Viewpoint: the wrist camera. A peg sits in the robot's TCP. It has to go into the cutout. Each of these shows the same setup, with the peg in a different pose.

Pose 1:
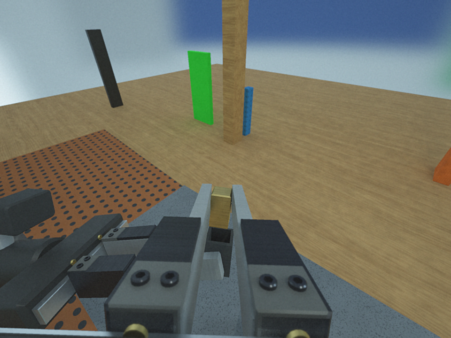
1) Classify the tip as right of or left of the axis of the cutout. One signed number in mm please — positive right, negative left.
-1

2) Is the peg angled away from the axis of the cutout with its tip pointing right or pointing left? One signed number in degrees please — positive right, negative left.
-0.5

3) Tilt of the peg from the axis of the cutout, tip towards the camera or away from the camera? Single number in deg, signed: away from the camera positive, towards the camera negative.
1.9

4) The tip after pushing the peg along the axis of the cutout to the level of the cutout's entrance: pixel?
x=218, y=232

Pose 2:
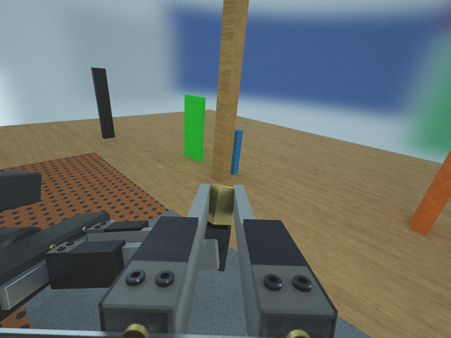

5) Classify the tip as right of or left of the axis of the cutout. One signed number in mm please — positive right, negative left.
0

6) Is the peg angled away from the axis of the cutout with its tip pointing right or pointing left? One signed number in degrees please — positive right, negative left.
0.0

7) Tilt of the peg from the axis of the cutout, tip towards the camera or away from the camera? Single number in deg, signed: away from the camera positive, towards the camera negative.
-9.8

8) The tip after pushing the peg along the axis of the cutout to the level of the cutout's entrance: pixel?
x=217, y=226

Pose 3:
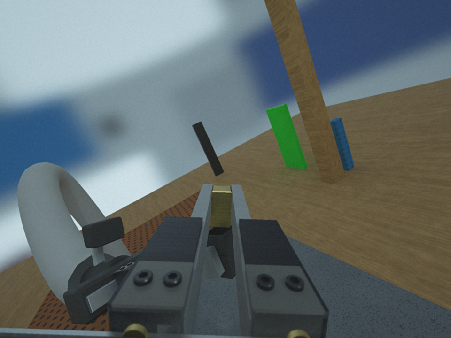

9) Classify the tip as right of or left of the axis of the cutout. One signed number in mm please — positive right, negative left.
2

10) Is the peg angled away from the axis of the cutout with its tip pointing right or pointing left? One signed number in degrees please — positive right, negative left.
-13.1

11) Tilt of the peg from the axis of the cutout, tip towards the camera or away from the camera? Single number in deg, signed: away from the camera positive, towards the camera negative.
10.9

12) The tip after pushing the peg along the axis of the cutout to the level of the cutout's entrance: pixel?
x=221, y=228

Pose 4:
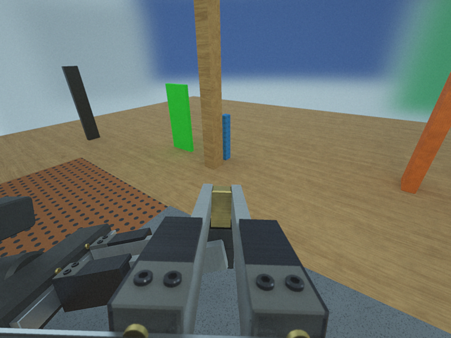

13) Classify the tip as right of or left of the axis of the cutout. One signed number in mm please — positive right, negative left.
0

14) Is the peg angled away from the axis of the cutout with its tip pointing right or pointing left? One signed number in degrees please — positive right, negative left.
0.0

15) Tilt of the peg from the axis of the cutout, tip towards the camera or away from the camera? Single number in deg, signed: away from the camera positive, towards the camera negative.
0.0

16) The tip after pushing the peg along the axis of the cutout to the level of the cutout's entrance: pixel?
x=220, y=224

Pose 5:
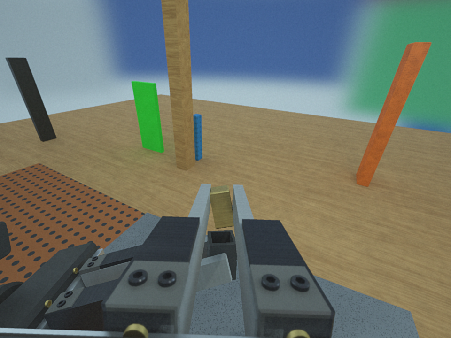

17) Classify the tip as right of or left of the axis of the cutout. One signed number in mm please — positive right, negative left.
2

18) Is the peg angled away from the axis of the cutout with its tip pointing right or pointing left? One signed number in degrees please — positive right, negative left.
11.1

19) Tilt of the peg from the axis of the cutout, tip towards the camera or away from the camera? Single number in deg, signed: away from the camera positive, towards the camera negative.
1.9

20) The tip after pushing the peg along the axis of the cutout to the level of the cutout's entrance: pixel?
x=224, y=237
